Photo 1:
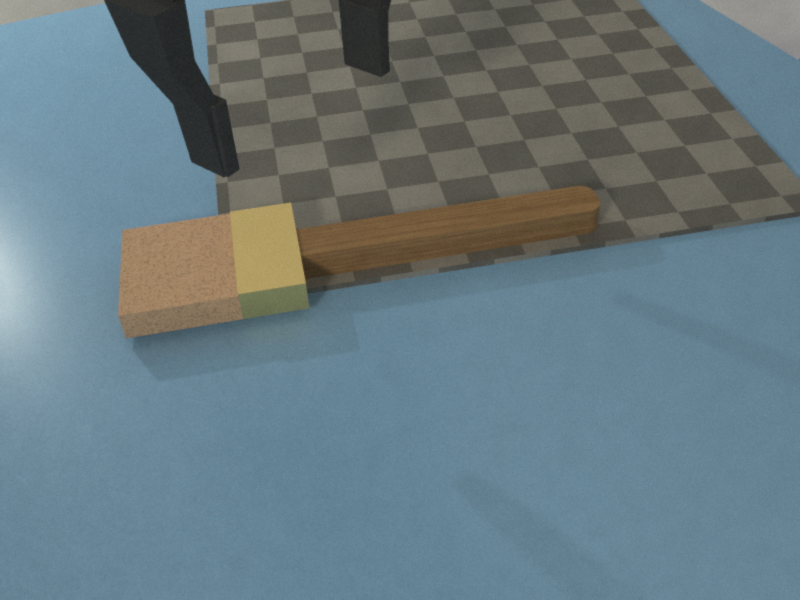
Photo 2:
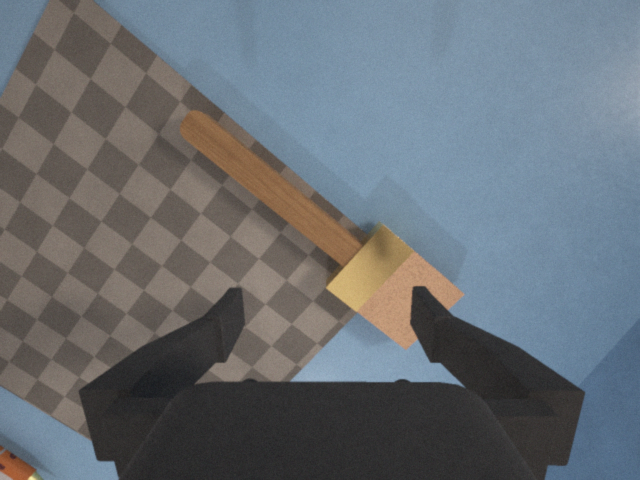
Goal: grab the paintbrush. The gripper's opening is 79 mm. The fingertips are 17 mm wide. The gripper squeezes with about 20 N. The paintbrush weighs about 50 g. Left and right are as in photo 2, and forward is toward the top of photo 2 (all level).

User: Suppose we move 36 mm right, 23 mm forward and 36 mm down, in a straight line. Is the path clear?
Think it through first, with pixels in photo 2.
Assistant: Path of the gripper's tip: (326, 306) to (389, 239)
Height above the table: 61 mm to 25 mm
Nothing is in the way.
Answer: Yes
